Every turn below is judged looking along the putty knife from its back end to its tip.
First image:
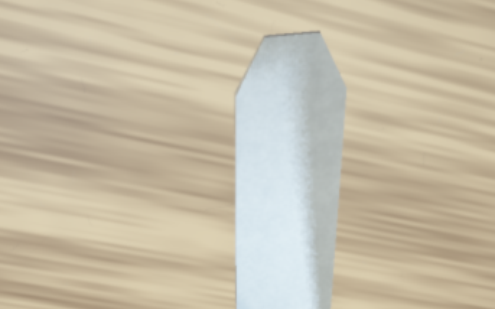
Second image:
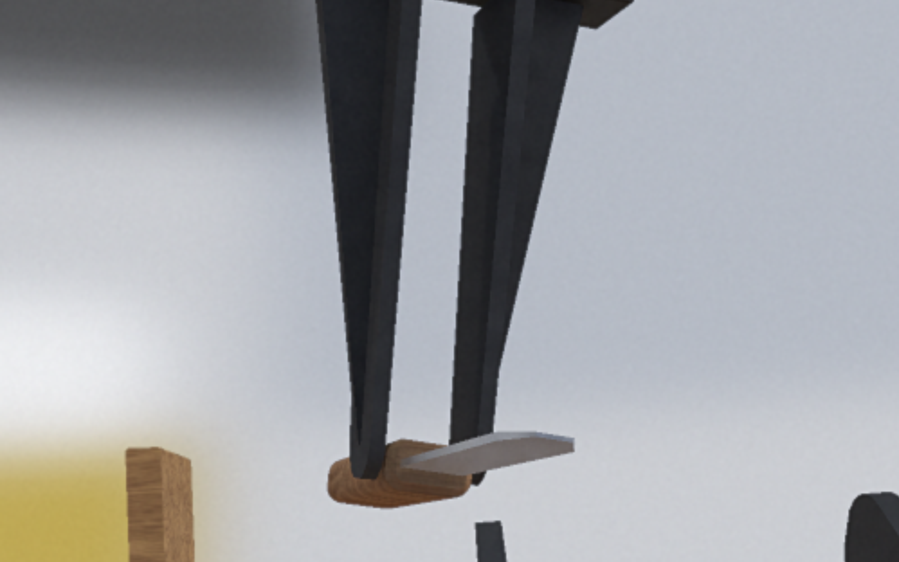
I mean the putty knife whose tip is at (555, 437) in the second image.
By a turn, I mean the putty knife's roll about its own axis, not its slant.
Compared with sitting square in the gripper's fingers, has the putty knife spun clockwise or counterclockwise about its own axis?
Counterclockwise
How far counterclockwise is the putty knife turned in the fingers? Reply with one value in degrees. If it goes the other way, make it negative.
4
